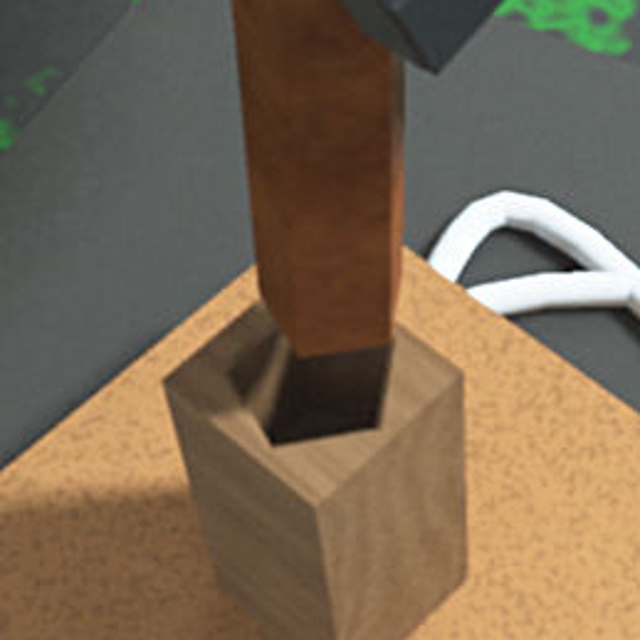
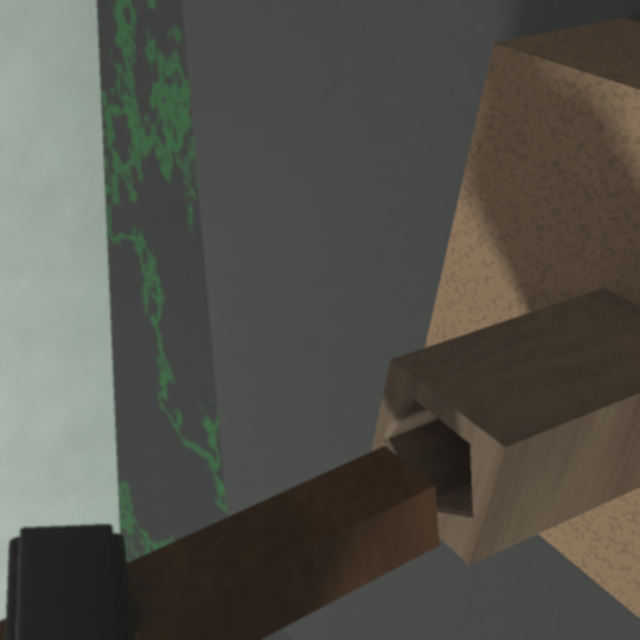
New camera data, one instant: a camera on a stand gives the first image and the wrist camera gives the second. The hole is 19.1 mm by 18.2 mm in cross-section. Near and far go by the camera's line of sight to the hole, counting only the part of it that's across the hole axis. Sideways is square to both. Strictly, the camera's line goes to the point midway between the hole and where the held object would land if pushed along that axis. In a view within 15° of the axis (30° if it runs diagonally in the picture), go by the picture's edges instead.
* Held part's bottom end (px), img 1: [334, 301]
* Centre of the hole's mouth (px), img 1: [312, 375]
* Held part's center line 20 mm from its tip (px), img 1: [330, 179]
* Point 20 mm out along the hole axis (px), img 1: [296, 268]
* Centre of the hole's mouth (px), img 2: [428, 460]
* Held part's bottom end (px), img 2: [401, 498]
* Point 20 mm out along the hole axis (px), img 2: [329, 499]
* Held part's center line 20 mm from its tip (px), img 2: [300, 547]
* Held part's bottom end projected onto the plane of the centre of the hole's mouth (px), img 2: [449, 478]
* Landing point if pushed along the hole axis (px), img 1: [340, 351]
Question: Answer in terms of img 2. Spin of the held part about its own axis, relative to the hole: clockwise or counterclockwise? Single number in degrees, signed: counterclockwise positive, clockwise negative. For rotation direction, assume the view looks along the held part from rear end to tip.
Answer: 0
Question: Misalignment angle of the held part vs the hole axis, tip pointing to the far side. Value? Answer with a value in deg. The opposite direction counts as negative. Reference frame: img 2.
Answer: 1
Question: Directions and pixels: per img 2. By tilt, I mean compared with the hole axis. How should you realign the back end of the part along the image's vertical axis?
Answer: Tilt it up
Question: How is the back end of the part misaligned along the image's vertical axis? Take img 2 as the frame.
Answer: Tilted down
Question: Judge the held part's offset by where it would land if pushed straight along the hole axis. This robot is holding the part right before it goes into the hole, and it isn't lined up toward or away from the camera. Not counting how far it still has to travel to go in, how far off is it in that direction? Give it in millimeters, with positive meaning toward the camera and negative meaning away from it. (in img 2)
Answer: +2.6 mm
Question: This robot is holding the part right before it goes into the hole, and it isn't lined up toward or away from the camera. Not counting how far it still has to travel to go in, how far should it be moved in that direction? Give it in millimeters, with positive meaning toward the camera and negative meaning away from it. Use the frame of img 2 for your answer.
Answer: -2.6 mm
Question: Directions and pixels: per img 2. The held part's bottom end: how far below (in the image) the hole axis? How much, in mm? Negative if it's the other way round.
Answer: 3.7
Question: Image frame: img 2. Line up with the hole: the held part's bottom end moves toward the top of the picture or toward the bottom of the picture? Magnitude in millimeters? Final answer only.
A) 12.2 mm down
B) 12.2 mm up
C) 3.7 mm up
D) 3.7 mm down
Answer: C
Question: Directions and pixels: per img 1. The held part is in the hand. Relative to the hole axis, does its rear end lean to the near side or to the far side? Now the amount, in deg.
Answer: 1° to the far side
